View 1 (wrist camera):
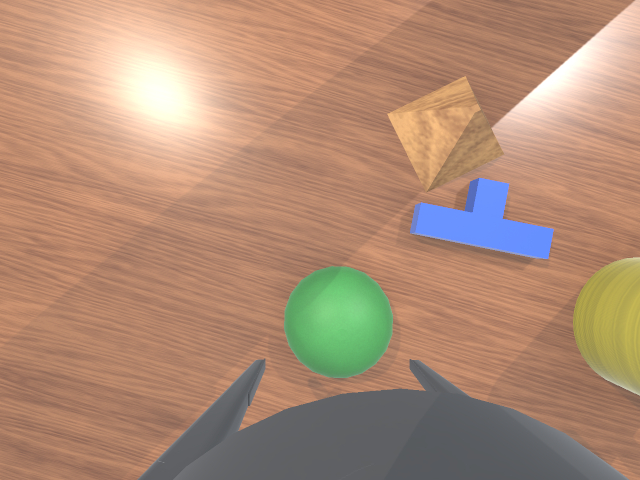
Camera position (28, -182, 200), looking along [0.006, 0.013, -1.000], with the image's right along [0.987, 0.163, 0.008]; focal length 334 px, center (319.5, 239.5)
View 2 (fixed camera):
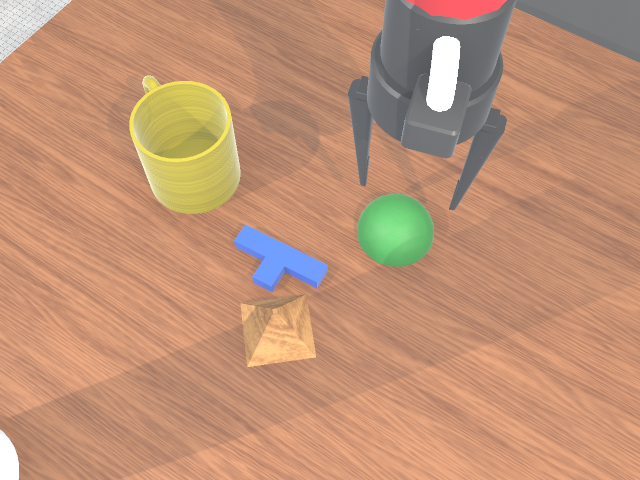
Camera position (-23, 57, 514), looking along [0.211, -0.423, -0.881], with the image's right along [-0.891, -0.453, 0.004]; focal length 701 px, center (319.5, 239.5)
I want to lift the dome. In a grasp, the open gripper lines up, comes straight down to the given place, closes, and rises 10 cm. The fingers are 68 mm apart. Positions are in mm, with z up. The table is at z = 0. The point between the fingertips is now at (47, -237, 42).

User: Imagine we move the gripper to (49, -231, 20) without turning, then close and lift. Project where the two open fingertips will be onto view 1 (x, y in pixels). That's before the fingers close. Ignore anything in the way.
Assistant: (277, 338) and (404, 338)

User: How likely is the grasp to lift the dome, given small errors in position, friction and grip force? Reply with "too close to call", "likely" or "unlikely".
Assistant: unlikely

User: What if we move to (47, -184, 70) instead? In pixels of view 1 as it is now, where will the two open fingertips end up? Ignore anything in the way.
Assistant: (276, 256) and (450, 256)

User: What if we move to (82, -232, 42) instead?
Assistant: (340, 364) and (484, 365)

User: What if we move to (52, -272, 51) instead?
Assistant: (259, 451) and (412, 451)

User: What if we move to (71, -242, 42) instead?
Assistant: (313, 383) and (456, 383)

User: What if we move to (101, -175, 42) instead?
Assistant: (400, 252) and (542, 253)

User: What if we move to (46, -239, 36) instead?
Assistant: (265, 363) and (404, 364)
